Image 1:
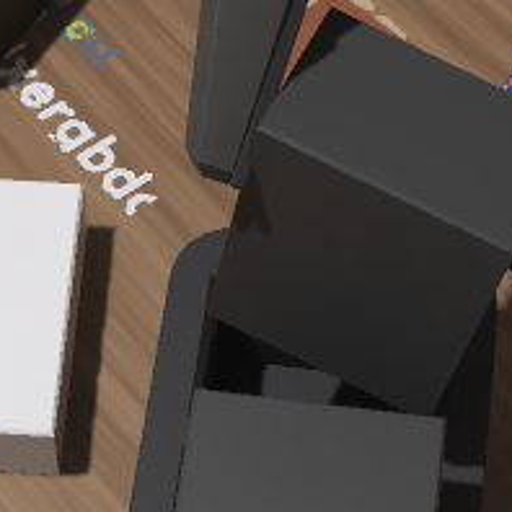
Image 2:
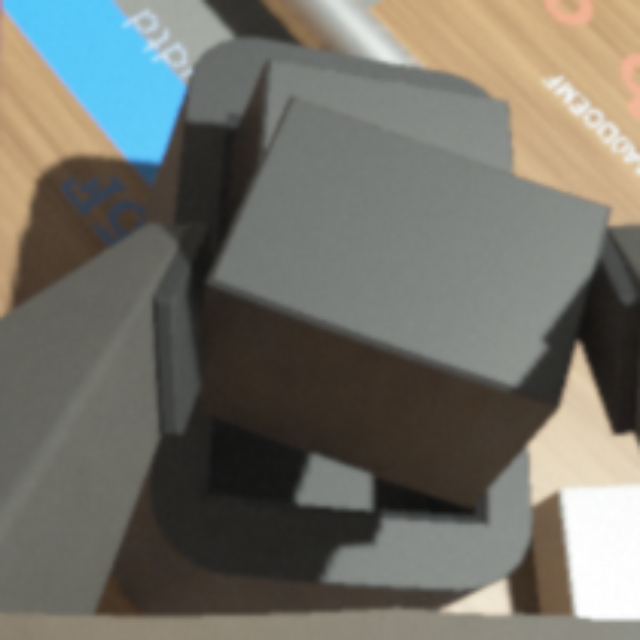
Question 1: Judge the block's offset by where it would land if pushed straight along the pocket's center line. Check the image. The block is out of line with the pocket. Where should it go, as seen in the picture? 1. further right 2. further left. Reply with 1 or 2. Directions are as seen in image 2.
1

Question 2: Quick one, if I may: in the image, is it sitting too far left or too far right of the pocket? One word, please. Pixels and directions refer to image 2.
left

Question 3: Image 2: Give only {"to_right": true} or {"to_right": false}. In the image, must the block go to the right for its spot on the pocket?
{"to_right": true}

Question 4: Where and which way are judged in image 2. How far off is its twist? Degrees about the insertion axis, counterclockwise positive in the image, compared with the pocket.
-18

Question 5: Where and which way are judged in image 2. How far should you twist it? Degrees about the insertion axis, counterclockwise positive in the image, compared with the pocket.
+18

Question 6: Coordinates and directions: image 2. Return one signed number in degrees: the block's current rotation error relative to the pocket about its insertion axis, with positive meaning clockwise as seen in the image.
18

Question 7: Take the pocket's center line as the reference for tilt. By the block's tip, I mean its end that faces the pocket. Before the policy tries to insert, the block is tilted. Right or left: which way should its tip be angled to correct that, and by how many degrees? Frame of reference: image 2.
Left, 8 degrees

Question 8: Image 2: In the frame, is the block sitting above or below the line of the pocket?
Above

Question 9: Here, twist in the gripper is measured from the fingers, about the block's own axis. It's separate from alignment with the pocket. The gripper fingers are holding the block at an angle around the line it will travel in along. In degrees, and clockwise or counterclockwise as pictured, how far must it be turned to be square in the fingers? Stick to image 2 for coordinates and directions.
18 degrees, counterclockwise

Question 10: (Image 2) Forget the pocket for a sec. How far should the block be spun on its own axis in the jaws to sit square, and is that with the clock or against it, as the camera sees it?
18 degrees against the clock

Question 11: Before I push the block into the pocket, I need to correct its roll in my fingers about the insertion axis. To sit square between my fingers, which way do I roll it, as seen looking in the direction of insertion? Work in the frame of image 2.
Counterclockwise
